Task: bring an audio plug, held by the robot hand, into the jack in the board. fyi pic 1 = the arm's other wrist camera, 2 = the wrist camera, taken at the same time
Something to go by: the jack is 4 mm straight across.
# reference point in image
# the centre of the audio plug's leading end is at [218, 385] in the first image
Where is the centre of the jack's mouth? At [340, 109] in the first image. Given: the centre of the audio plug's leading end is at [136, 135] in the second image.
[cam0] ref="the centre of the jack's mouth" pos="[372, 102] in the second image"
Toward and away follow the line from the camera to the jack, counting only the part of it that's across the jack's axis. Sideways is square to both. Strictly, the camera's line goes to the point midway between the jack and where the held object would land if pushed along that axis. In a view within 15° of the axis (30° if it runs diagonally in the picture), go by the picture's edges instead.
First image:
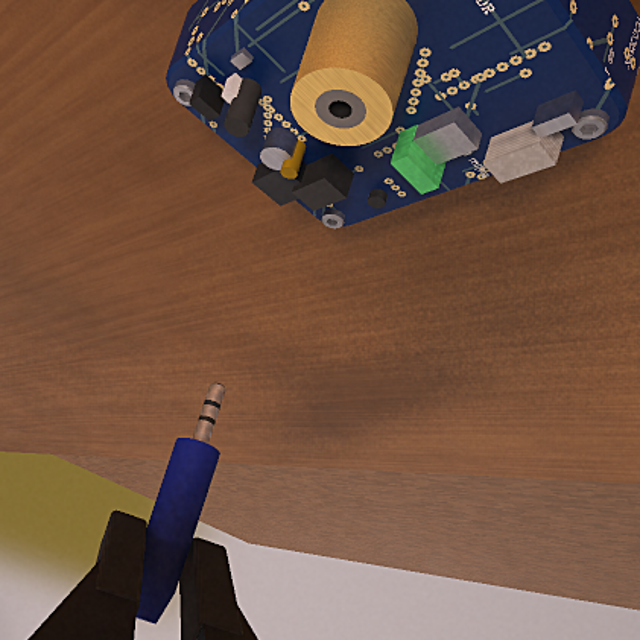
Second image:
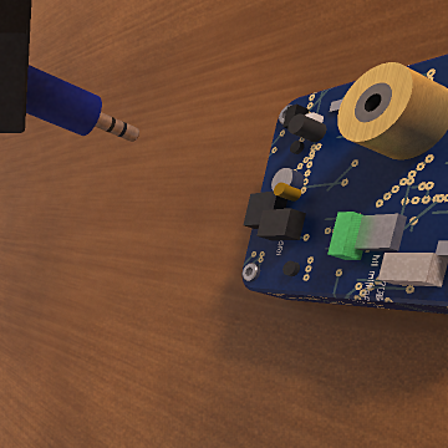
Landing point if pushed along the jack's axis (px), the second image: [257, 179]
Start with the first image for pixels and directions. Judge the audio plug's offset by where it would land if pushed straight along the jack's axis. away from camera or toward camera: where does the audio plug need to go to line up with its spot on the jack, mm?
toward camera, 32 mm
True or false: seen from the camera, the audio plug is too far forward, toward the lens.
False
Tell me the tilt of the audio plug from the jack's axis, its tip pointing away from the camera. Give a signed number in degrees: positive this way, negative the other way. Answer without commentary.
3
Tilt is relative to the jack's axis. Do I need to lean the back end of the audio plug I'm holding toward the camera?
No.
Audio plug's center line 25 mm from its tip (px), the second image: [50, 99]
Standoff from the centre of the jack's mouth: 41 mm
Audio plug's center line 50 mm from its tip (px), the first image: [142, 614]
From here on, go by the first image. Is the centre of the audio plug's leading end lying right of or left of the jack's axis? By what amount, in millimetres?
Left, 6 mm
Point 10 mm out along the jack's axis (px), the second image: [342, 88]
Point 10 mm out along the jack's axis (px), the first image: [323, 163]
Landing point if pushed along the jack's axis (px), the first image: [275, 207]
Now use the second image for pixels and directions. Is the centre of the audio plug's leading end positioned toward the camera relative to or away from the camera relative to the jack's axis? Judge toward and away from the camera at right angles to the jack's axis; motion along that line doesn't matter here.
Away
